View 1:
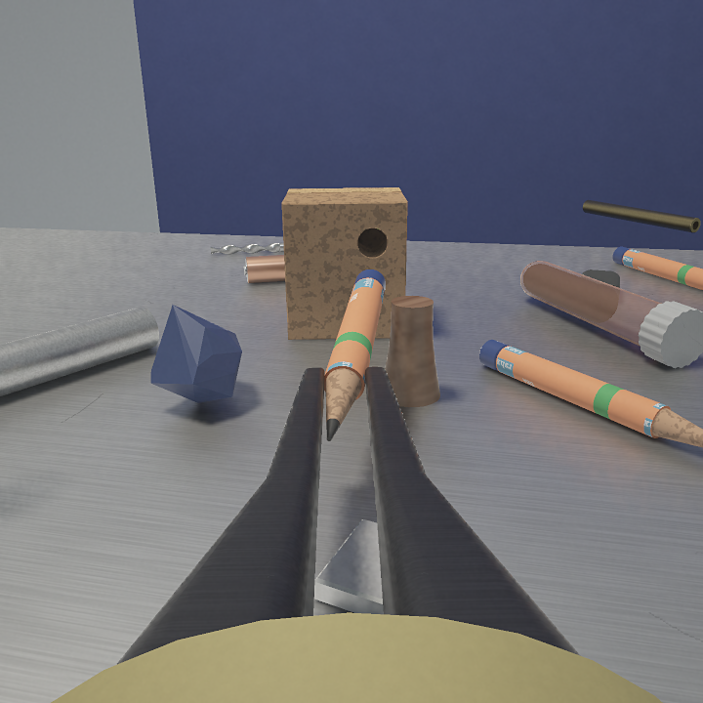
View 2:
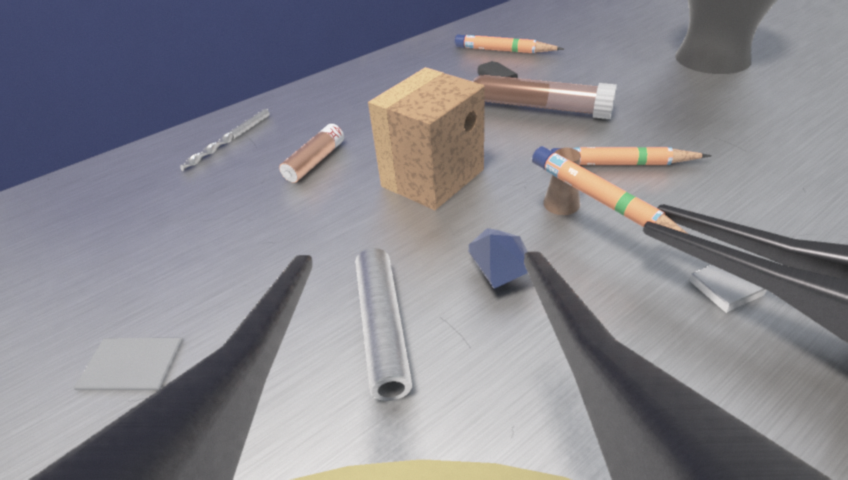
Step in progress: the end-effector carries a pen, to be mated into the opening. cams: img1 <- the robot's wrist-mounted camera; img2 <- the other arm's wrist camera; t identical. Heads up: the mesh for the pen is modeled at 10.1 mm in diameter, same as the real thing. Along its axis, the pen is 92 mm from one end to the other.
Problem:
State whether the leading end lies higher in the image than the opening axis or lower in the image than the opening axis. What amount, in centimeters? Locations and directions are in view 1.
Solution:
lower, 0.43 cm

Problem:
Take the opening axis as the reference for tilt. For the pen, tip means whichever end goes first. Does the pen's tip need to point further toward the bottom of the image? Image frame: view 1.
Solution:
Yes

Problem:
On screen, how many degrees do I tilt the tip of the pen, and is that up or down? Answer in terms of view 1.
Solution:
5°, down

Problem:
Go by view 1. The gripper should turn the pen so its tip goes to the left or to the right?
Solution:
So the tip goes to the left.

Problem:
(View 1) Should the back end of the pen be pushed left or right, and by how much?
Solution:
Right, 8°
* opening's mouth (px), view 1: (372, 243)
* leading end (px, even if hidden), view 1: (370, 282)
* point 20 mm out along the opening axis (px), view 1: (375, 254)
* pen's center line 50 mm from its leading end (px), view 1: (353, 348)
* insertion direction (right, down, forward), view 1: [-0.02, -0.36, 0.93]
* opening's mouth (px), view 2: (470, 121)
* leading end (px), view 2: (536, 154)
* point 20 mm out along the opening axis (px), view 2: (501, 131)
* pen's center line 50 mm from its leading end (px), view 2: (620, 201)
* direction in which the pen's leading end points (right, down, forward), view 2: [-0.68, -0.52, 0.51]
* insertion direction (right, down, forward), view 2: [-0.77, -0.38, 0.51]
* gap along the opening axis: 4.35 cm
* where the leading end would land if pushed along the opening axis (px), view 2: (468, 130)
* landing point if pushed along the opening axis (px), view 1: (366, 253)
